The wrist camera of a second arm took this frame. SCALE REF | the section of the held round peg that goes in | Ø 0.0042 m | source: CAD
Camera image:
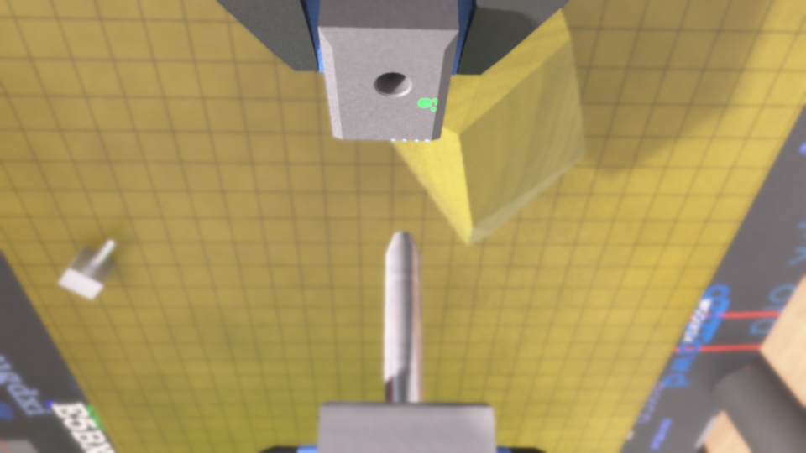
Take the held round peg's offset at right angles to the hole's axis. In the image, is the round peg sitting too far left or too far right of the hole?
Right

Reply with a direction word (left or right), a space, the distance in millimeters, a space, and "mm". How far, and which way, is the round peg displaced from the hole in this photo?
right 1.5 mm

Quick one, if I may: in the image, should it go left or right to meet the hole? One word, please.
left

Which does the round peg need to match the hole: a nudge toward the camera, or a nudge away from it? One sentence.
It needs a nudge toward the camera.

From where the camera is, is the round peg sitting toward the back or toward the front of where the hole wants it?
back

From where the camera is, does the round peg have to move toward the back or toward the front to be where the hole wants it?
front
